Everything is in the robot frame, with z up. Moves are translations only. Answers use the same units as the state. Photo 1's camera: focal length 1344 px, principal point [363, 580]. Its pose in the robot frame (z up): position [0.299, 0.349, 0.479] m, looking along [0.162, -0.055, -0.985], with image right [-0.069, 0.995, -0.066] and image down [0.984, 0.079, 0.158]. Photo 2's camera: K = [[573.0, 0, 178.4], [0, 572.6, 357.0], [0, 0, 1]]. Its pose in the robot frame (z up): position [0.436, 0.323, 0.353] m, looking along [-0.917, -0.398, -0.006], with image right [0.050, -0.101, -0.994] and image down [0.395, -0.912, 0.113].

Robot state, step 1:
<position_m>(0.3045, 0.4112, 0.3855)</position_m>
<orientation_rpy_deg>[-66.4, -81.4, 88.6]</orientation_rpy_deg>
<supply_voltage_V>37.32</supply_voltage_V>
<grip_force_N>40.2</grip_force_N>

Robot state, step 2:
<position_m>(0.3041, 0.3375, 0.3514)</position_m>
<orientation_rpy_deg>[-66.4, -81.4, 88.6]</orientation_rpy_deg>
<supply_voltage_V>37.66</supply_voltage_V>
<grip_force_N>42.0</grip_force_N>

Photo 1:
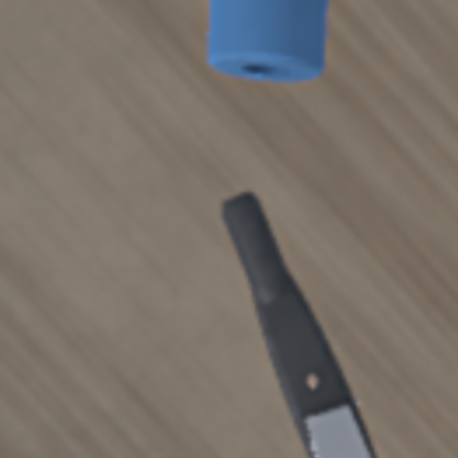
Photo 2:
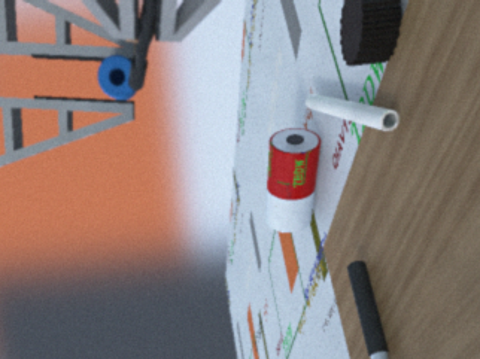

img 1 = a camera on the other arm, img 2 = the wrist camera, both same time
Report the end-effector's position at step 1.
(0.3045, 0.4112, 0.3855)
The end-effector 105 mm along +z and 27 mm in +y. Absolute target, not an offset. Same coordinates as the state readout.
(0.3041, 0.3645, 0.4564)
